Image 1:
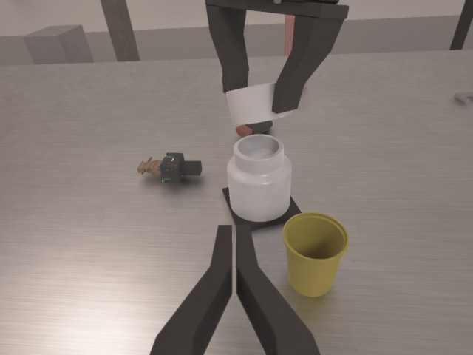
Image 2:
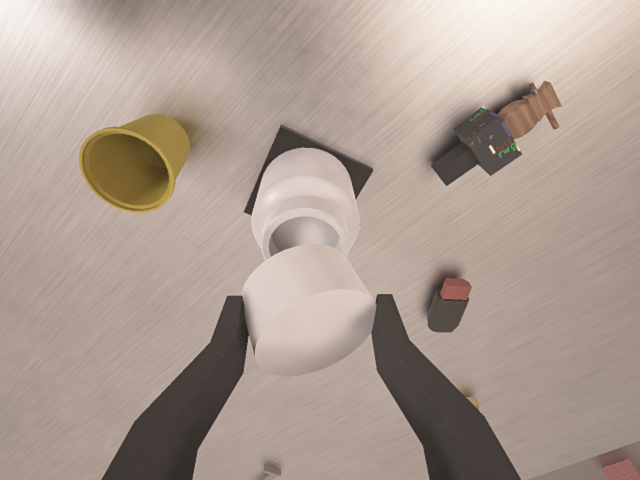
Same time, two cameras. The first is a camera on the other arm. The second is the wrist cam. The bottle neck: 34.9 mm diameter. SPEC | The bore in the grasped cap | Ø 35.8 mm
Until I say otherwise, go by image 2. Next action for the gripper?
Tilt the grasped cap's tail end 20° to the left and 6° nearer to the camera, pivoting on its leading end. Shift the grasped cap 2.2 mm to the right and 1.9 mm nearer to the camera. Then guide it straight on.
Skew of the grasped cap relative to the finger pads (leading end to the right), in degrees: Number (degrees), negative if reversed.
-20
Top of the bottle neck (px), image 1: (258, 146)
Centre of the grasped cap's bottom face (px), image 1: (262, 117)
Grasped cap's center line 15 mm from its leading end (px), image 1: (258, 94)
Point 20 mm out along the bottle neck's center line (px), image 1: (257, 119)
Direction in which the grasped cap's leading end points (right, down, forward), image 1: [0.20, 0.94, 0.28]
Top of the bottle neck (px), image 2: (305, 248)
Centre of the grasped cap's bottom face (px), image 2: (297, 288)
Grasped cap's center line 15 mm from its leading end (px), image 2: (313, 322)
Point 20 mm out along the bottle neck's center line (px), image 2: (304, 281)
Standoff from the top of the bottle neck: 21.6 mm
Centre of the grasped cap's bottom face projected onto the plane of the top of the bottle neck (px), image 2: (299, 251)
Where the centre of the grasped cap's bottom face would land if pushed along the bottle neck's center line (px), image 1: (262, 146)
